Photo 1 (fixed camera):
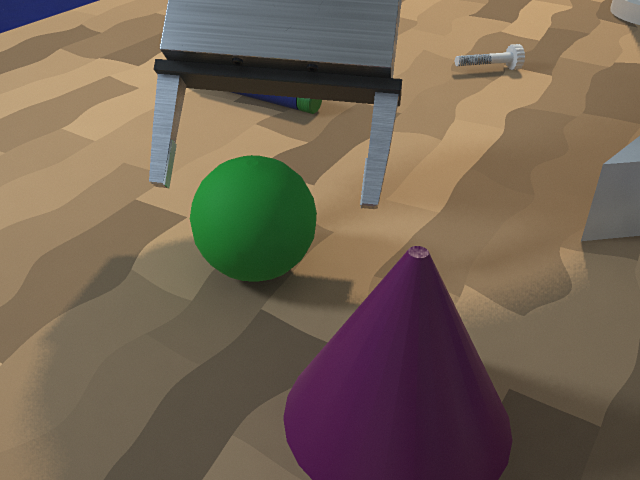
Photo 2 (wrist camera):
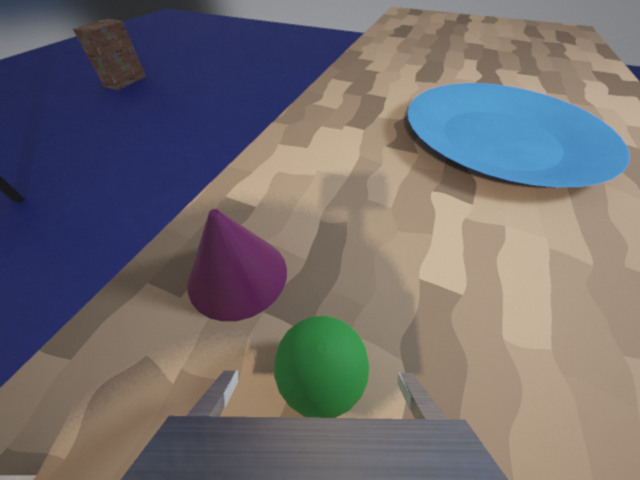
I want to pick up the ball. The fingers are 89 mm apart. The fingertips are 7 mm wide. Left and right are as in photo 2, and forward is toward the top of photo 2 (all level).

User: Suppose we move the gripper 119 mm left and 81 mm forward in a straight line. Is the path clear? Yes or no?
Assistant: No
